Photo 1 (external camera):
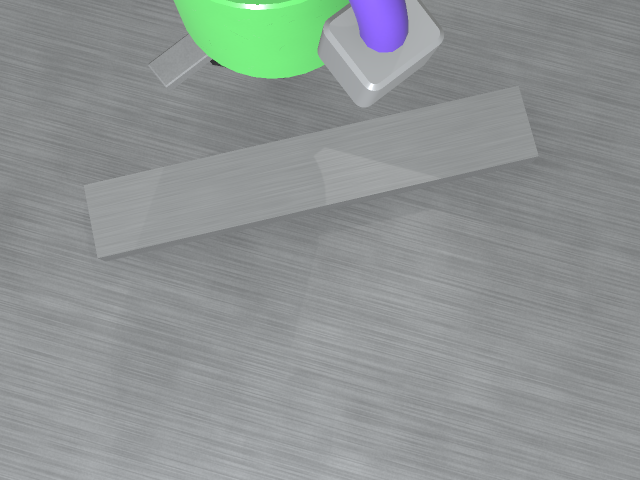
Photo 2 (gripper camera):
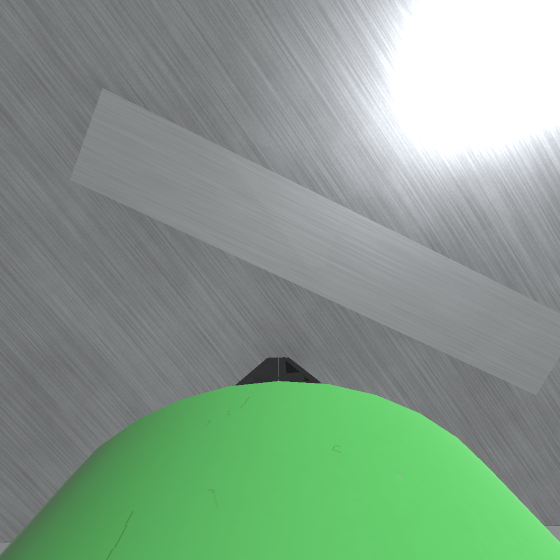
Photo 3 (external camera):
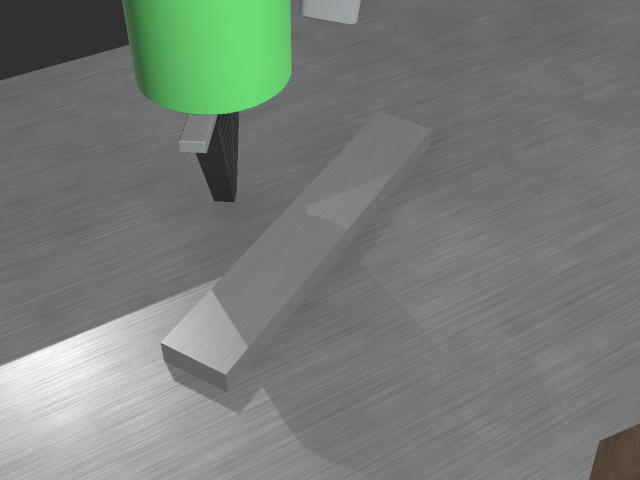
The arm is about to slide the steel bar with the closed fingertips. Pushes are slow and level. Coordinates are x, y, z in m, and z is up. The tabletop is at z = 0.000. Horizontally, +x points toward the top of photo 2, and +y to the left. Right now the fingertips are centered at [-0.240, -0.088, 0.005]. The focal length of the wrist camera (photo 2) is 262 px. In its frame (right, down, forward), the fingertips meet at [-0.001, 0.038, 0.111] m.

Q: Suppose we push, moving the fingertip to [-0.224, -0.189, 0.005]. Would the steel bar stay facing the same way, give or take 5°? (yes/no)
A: no

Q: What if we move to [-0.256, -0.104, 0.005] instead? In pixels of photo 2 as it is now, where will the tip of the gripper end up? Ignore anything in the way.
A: [315, 403]

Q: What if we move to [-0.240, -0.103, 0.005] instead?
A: [315, 368]

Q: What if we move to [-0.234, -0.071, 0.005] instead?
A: [238, 355]

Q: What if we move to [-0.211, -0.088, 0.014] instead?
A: [278, 307]
